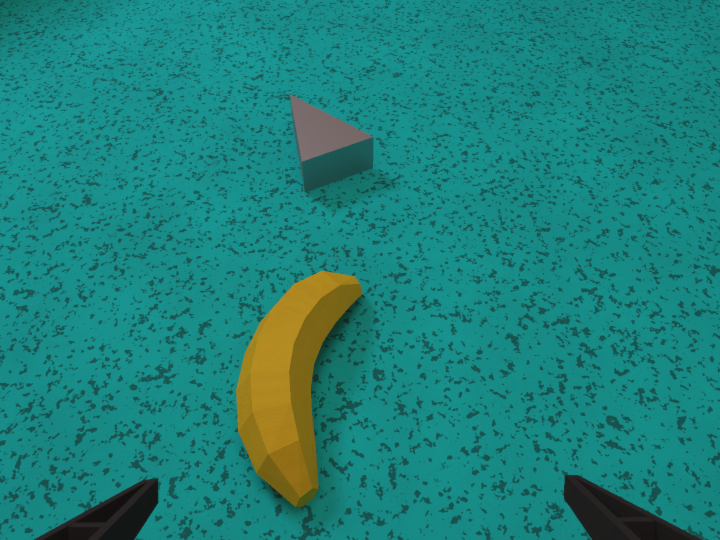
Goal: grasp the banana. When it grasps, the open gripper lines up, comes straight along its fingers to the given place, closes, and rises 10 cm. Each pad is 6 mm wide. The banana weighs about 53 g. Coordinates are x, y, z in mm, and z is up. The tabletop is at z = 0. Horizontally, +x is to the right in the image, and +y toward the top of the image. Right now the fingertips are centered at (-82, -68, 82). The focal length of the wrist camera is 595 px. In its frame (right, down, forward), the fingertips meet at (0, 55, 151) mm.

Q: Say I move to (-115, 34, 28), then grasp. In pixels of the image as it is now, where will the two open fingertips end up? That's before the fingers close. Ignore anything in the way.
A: (165, 305) and (402, 302)

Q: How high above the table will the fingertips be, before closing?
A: 28 mm

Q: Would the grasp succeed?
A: No.

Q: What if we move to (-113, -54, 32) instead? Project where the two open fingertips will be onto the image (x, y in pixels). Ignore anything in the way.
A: (112, 507) and (423, 504)

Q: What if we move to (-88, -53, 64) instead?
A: (164, 464) and (516, 461)

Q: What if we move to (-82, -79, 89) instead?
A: (140, 524) and (582, 520)

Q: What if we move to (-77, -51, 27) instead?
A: (225, 503) and (527, 501)

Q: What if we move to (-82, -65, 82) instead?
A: (160, 478) and (561, 475)

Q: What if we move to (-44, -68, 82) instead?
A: (305, 490) and (712, 486)
